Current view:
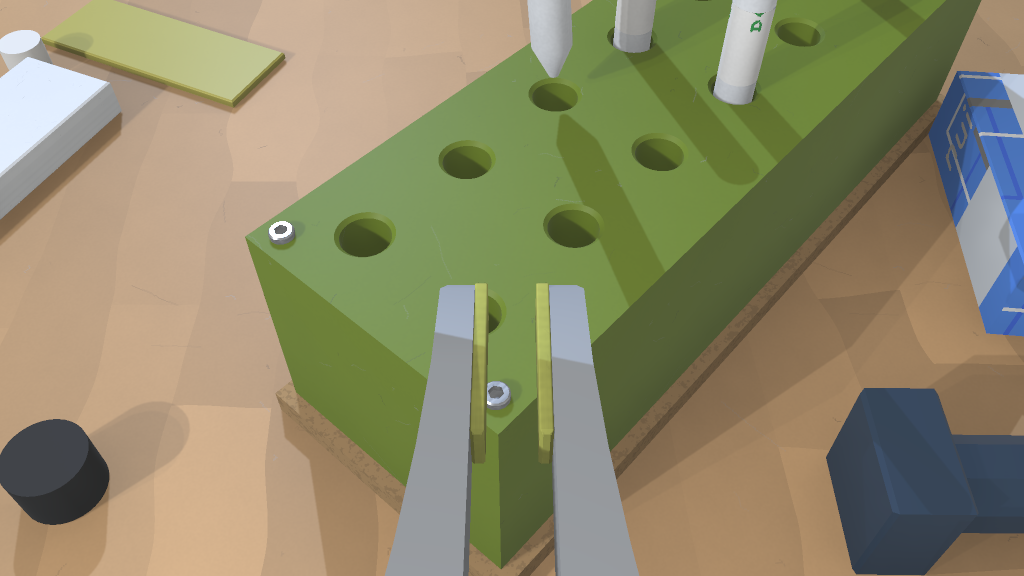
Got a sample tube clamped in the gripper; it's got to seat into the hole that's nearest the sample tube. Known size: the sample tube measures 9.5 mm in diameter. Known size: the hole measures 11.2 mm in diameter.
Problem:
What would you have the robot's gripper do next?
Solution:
Swing the sample tube's upper end 5° right, pivoting on its tip. Move the sample tube 1 mm right and 1 mm away from the camera. Then slide it straight in.
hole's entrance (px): x=555, y=94
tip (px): x=553, y=74
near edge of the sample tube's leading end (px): x=553, y=77
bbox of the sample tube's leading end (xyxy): [548, 71, 558, 77]
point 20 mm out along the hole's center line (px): x=558, y=22
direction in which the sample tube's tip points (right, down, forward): [0.09, 0.64, 0.77]
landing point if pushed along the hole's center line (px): x=552, y=97
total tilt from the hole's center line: 5°
